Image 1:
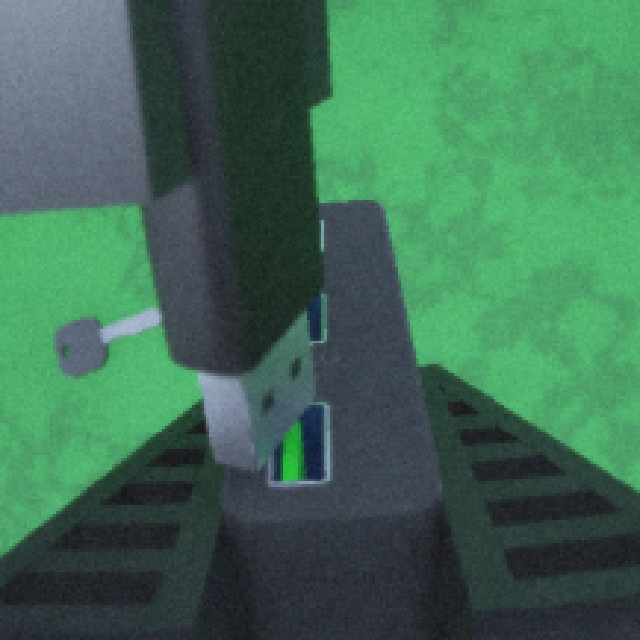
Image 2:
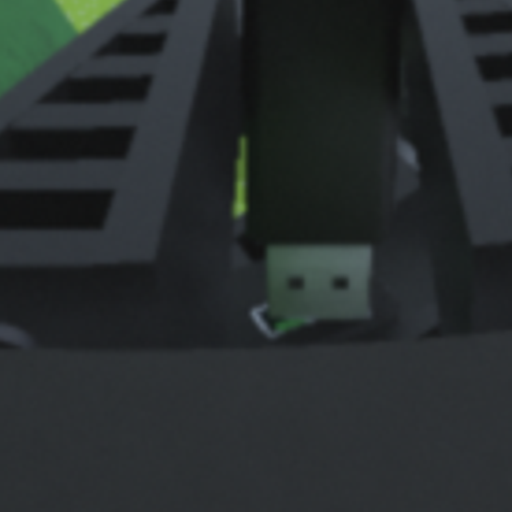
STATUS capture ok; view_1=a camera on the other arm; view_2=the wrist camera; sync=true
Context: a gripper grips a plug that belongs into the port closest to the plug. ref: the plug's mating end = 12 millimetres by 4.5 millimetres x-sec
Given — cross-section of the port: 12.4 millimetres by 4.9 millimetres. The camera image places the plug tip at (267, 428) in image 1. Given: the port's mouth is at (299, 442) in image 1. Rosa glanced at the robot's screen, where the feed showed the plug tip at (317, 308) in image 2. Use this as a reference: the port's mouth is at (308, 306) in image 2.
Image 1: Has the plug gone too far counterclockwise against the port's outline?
No

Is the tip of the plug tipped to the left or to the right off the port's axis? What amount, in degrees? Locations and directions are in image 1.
right, 1°

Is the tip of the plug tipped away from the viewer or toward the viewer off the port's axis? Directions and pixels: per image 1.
away

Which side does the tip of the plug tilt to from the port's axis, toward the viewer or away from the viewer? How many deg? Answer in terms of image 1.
away, 6°

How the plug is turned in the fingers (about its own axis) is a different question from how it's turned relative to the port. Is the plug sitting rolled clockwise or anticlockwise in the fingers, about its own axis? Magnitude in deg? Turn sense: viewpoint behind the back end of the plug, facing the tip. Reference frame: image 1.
0°

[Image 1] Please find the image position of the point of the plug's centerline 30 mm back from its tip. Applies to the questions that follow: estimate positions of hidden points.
(224, 122)

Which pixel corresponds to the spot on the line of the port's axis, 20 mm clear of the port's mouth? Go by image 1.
(278, 246)

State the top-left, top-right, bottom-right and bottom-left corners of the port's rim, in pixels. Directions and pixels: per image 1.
(276, 408), (325, 404), (326, 480), (271, 484)

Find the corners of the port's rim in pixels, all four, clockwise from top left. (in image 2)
(254, 312), (343, 279), (361, 300), (271, 334)

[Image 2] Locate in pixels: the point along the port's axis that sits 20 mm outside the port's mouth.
(293, 176)

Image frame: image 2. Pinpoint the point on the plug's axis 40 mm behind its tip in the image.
(321, 7)

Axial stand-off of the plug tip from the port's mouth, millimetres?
1.9 mm

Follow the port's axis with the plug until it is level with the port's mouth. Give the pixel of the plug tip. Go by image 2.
(318, 319)

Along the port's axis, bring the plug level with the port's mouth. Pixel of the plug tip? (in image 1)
(269, 444)
